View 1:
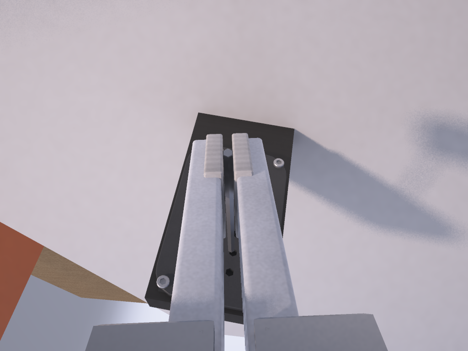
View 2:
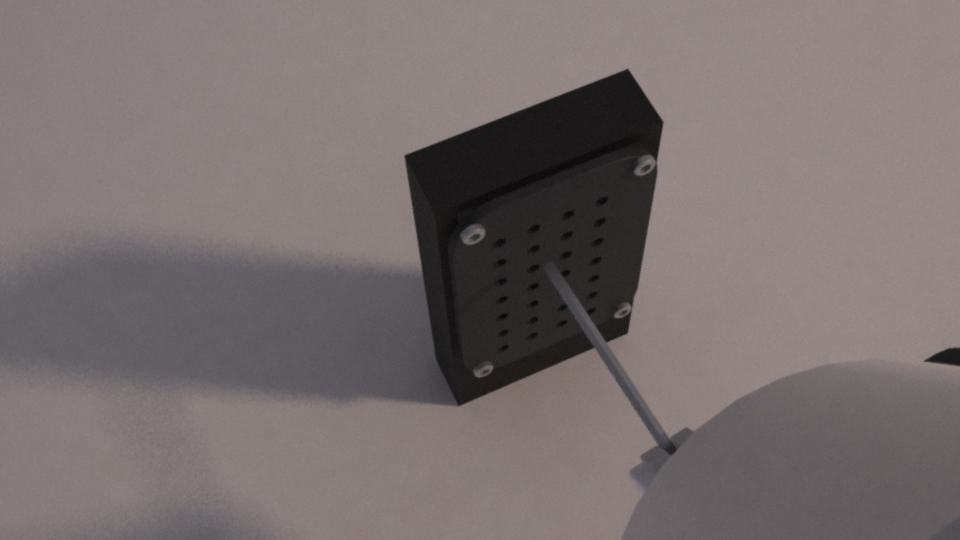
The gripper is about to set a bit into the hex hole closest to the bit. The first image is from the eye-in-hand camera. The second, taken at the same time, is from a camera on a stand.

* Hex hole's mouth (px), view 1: (233, 252)
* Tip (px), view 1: (231, 249)
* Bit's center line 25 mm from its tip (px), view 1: (230, 227)
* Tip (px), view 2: (547, 264)
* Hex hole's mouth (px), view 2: (533, 249)
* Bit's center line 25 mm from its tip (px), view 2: (597, 341)
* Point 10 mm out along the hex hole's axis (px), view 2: (550, 280)
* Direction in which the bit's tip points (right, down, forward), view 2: [-0.47, -0.76, 0.44]
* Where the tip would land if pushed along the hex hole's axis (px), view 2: (537, 246)
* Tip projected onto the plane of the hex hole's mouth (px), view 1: (230, 253)
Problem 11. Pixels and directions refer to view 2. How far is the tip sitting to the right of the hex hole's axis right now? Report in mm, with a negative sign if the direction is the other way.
1.3
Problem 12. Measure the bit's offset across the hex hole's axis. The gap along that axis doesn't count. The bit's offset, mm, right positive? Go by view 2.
1.3 mm
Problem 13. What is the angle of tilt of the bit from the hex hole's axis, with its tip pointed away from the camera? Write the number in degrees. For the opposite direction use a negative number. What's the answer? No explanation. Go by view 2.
-1.1
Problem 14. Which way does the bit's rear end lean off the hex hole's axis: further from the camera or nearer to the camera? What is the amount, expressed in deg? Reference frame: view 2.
Further, 1.1°
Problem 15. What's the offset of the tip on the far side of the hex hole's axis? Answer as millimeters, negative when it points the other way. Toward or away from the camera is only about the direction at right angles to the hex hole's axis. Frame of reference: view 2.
-0.6
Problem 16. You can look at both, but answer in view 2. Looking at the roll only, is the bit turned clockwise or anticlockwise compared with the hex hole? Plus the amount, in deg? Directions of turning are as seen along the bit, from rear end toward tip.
Unclear from this view: probably between 14.0° clockwise and 20.0° anticlockwise. A closer look or another angle would help.
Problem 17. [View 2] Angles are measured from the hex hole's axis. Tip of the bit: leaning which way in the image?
Left
